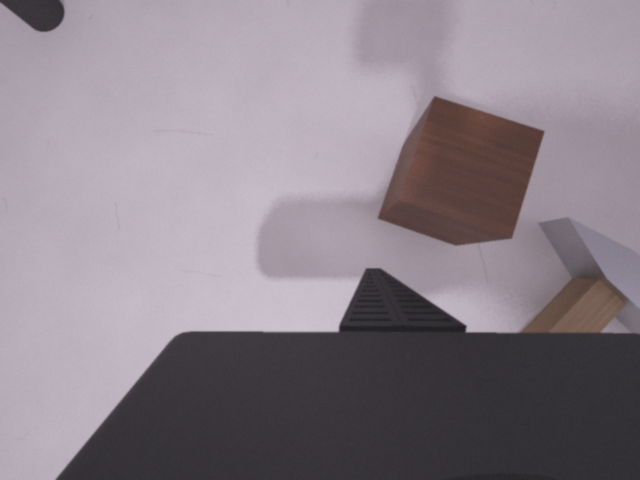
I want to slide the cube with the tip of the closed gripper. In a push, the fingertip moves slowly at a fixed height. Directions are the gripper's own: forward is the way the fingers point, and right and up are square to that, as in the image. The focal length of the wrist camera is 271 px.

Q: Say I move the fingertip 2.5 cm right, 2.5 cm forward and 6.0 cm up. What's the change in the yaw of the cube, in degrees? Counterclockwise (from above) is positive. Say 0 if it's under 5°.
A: -39

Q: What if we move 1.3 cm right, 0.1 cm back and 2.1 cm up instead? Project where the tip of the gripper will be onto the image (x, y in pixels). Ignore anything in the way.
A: (397, 247)

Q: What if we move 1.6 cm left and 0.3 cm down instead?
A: (343, 287)
